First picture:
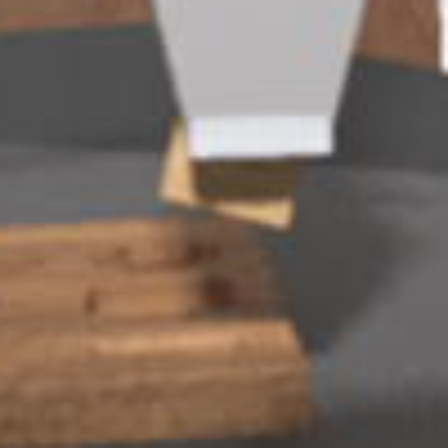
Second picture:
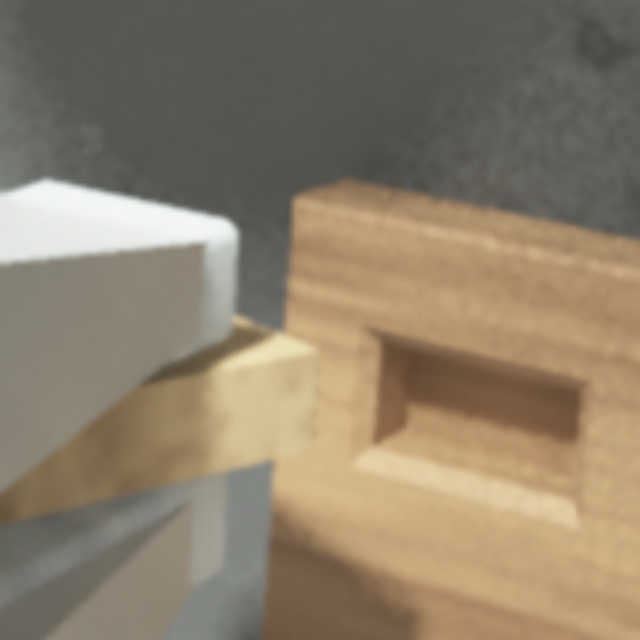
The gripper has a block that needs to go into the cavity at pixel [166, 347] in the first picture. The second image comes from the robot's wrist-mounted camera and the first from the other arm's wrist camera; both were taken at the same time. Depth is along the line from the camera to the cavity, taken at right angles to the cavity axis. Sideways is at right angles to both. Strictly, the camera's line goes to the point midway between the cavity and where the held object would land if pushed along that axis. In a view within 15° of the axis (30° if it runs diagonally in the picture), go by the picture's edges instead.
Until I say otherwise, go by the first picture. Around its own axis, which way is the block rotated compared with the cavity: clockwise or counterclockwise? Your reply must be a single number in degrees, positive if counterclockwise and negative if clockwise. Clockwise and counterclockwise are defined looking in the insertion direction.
+0.9
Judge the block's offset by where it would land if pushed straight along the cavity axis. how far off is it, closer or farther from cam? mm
closer, 8.5 mm
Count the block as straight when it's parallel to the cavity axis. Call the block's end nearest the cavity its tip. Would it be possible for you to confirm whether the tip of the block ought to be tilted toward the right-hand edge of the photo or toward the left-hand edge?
It ought to be tilted toward the right-hand edge.
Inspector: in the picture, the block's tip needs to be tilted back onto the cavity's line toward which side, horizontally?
Right
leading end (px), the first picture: [220, 212]
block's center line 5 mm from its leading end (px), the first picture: [229, 178]
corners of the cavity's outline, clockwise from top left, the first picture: [99, 343], [231, 335], [235, 351], [98, 359]
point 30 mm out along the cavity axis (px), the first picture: [156, 147]
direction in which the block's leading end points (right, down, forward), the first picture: [-0.25, 0.96, 0.14]
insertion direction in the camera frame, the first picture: [0.05, 0.99, 0.13]
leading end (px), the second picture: [250, 367]
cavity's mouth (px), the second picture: [466, 424]
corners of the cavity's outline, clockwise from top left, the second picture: [372, 344], [574, 394], [565, 507], [363, 452]
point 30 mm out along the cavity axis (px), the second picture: [270, 539]
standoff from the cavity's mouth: 21.3 mm
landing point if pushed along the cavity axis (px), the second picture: [389, 303]
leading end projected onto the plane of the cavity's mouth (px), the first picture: [227, 358]
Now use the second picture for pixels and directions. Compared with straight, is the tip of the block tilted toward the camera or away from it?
The tip is tilted 13.2° toward the camera.
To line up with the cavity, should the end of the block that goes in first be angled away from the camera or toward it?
away
